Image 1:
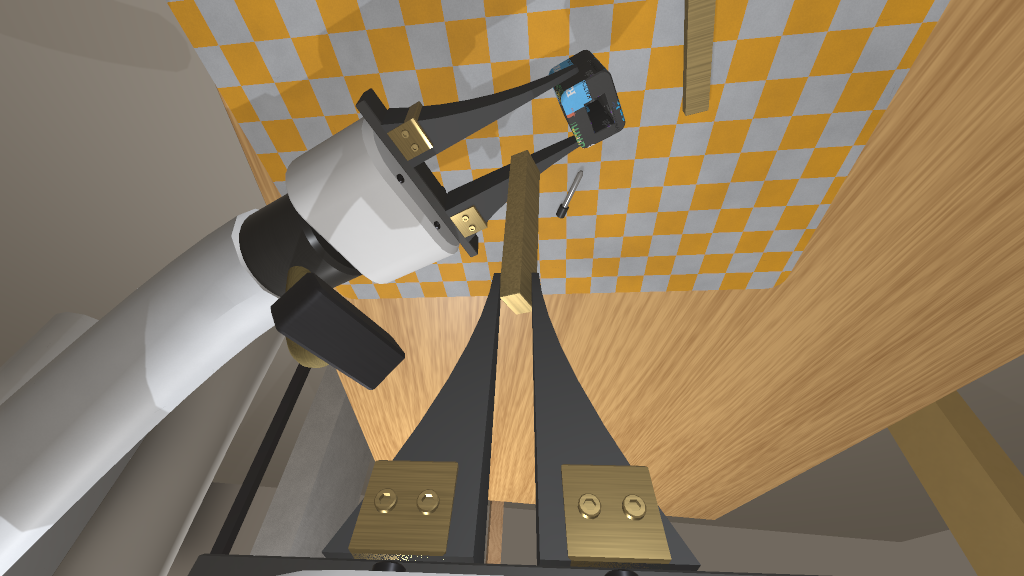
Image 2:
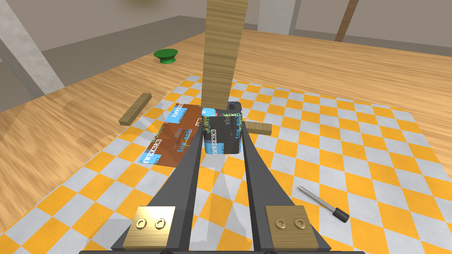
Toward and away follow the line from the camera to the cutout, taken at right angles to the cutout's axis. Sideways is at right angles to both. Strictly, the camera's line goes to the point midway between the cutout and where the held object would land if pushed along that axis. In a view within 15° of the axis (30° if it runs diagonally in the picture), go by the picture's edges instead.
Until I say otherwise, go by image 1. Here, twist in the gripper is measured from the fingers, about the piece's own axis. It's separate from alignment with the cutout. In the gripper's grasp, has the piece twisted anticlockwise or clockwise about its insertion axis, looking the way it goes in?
Anticlockwise

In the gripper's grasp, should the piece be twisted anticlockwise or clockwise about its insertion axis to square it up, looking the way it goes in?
Clockwise

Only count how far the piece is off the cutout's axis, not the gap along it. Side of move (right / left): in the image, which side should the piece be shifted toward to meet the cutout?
Right

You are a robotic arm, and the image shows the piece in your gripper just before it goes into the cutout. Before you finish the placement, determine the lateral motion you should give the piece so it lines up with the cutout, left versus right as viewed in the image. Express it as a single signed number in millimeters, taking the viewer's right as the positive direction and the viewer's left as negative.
+40 mm

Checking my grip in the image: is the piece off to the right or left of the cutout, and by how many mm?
Left, 40 mm

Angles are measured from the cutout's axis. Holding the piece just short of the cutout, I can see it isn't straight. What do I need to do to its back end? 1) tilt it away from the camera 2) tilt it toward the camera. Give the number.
2

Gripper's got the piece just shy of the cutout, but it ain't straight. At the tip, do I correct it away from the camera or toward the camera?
Away

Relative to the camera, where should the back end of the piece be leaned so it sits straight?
Toward the camera

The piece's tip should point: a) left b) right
a

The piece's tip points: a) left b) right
b

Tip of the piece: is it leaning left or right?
Right.
